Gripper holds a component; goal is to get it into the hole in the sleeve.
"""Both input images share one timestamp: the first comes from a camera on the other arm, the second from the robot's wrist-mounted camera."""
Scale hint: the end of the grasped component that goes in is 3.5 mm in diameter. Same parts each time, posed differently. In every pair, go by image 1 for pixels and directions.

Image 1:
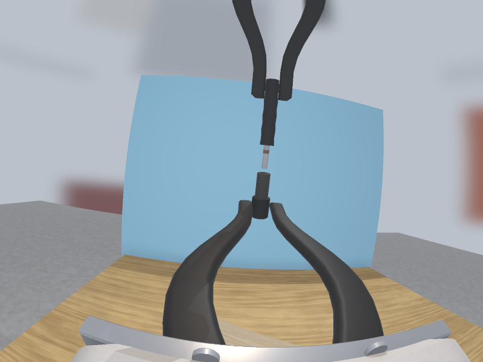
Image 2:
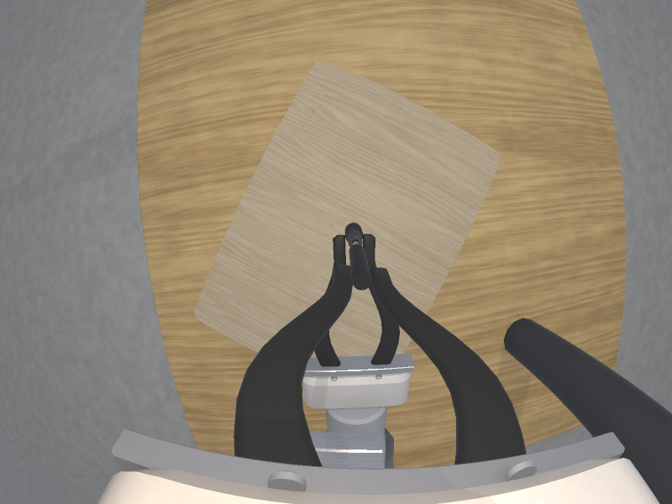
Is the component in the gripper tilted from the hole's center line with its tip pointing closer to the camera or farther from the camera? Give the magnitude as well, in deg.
0°
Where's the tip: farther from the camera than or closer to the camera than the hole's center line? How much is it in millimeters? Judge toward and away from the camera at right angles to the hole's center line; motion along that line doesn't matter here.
0.0 mm
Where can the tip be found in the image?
[264, 168]
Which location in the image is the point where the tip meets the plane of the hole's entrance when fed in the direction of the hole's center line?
[263, 172]
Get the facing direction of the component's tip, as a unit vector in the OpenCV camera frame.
[-0.09, 0.98, 0.20]

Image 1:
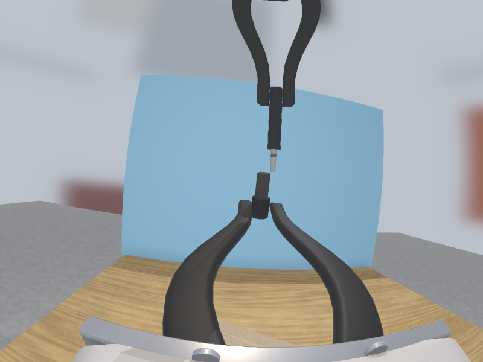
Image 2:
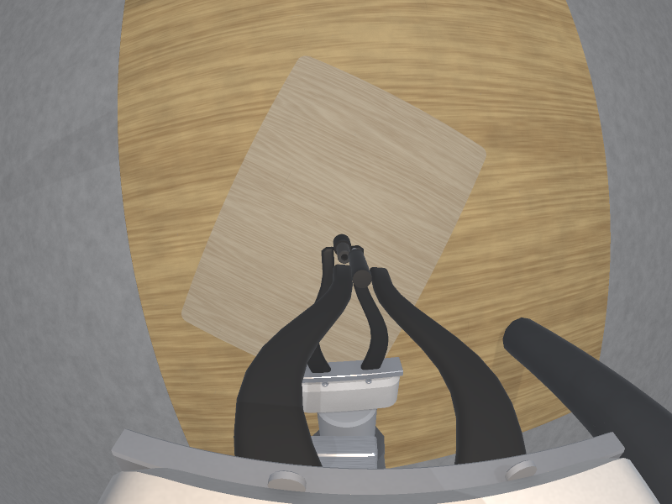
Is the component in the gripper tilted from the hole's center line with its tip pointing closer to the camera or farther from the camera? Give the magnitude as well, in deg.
7° closer
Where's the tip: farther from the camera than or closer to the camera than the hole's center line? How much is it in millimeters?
4.4 mm farther
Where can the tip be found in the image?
[272, 172]
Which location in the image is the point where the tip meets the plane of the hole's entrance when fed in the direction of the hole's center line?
[272, 172]
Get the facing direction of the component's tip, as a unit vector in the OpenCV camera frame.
[-0.06, 1.00, 0.06]

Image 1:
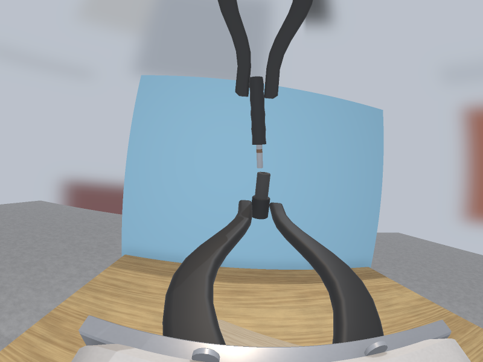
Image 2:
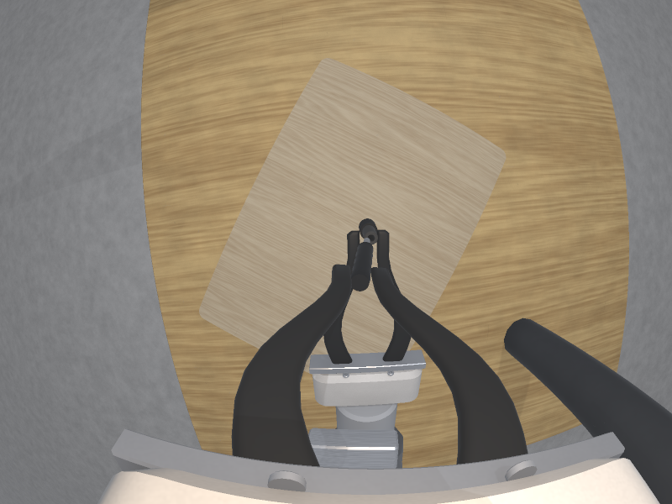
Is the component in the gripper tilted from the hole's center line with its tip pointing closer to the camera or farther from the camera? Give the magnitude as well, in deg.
3° farther
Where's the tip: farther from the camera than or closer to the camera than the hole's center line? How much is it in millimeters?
0.7 mm closer
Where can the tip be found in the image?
[260, 167]
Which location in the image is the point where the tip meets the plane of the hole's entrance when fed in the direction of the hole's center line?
[259, 172]
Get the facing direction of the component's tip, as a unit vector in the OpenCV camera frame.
[0.05, 0.97, 0.24]

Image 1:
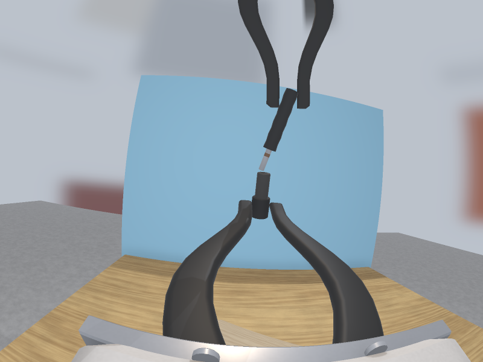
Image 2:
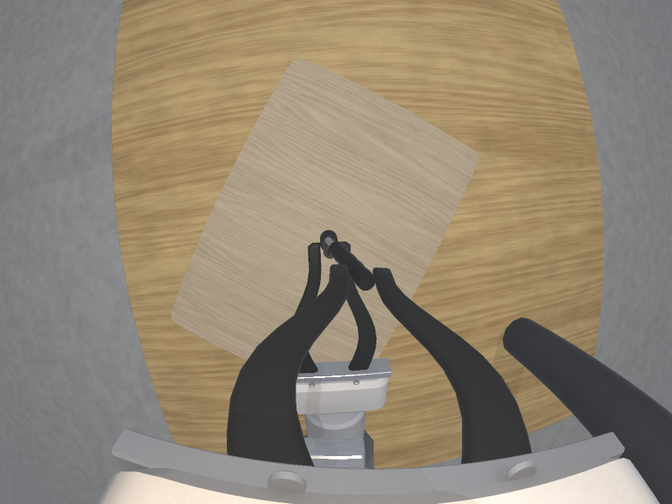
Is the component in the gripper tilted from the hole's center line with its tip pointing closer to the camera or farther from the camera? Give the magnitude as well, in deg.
2° farther
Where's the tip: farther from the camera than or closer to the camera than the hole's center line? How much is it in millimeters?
7.2 mm farther
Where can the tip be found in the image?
[261, 169]
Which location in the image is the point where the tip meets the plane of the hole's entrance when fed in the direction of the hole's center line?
[261, 170]
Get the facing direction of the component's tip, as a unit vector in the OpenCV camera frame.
[-0.35, 0.90, 0.25]
